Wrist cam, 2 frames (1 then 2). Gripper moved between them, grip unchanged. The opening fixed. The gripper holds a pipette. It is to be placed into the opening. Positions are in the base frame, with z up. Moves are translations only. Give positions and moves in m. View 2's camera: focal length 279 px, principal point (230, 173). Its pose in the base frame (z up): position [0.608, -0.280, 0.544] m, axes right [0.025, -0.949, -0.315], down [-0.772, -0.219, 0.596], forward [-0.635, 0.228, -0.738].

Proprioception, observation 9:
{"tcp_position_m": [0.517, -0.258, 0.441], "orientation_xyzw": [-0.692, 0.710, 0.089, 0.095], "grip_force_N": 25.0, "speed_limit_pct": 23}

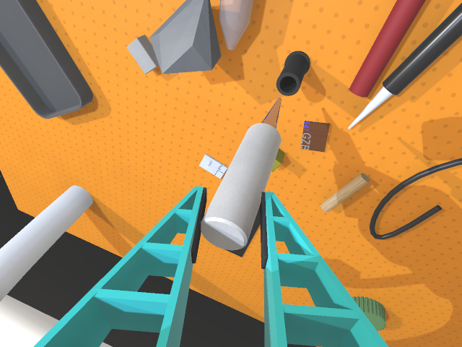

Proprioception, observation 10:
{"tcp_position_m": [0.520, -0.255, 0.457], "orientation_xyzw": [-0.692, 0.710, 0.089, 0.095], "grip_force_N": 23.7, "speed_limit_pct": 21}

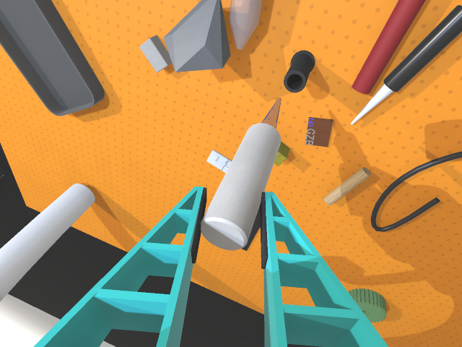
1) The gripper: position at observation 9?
[0.517, -0.258, 0.441]

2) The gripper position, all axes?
[0.520, -0.255, 0.457]

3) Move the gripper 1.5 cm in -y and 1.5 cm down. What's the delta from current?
[0.000, -0.015, -0.015]
